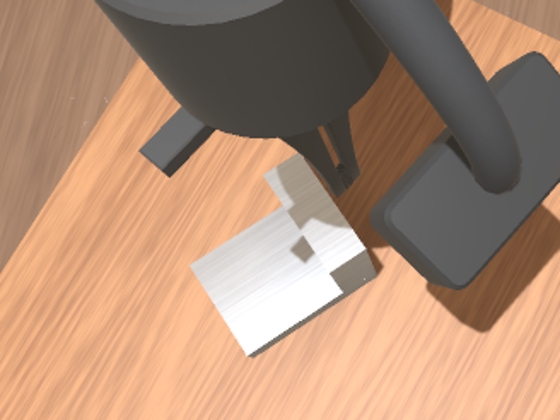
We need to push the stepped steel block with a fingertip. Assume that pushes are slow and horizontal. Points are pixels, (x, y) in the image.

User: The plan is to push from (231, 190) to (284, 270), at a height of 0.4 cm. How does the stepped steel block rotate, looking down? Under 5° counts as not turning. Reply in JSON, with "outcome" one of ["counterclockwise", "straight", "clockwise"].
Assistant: {"outcome": "counterclockwise"}
